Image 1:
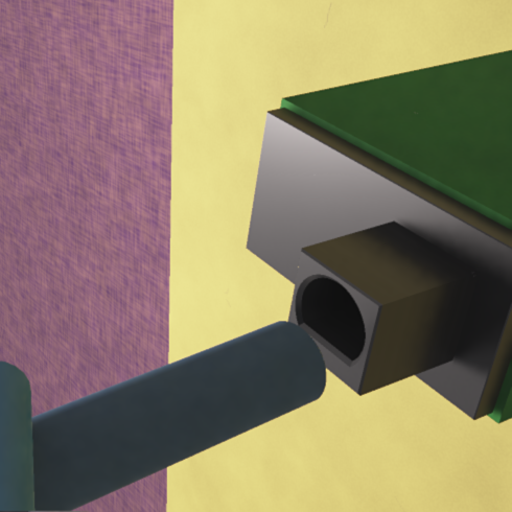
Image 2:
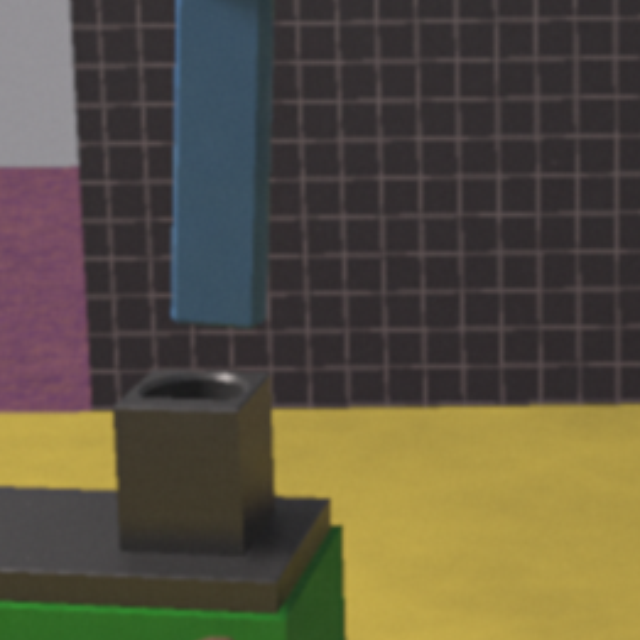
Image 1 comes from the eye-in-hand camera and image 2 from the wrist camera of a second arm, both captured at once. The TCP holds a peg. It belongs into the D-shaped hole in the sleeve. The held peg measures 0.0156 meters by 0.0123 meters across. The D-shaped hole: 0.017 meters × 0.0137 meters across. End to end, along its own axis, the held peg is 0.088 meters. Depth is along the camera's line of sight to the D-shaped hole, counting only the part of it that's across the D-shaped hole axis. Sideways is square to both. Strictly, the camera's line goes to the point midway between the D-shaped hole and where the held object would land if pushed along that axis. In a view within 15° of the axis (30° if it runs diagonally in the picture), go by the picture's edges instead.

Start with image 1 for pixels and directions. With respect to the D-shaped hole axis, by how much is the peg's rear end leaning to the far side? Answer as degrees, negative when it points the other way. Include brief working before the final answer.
If it were straight, the peg would be seen about 54° from end-on
It's seen about 51° from end-on
Its rear end leans 54 - 51 = 3° to the near side, so its tip points to the far side
Answer: -3
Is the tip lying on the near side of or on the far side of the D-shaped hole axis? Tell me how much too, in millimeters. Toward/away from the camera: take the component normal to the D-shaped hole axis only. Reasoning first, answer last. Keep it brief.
Image 1: tip at [296, 360], D-shaped hole at [328, 321]
Image 2: tip at [219, 319], D-shaped hole at [193, 388]
Let g be the gap along the axis, d the offset away from image 1's camera, and s the offset downward in image 1
s ≈ 4.8 mm
In image 1 it looks 7.9 mm out along the axis: 0.78 g + 0.63 d - 0.01 s = 7.9
In image 2 it looks 11.1 mm out along the axis: 0.96 g - 0.14 d - 0.25 s = 11.1
Solving: g = 12.4 mm, d = -2.8 mm
Answer: near side, 2.8 mm
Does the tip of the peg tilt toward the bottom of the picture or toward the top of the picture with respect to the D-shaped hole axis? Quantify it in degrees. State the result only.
up, 3°
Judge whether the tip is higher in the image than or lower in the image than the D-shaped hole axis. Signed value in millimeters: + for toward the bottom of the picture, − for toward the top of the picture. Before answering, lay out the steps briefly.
Tip at [296, 360], D-shaped hole at [328, 321]
Gap along the axis ≈ 12.4 mm
Pushed straight in, it lands at [347, 342]
Its miss has a component of 26.1 px toward the bottom of the picture
Scale that way ≈ 5.39 px/mm
Offset = 26.1 / 5.39 = 4.8 mm
Answer: 4.8
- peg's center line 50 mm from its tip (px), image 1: [68, 455]
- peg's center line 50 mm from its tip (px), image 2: [225, 20]
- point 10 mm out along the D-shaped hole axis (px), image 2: [190, 331]
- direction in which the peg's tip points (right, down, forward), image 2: [-0.04, 0.98, 0.18]
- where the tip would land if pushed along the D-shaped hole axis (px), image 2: [222, 391]
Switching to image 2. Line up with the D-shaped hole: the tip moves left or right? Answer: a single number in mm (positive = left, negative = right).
4.8
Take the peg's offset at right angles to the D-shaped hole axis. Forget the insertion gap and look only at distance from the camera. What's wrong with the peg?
Too close to the camera.
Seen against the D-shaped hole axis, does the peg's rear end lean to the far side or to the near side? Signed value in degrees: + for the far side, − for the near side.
-1
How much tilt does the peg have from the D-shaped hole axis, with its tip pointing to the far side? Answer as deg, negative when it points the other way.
1
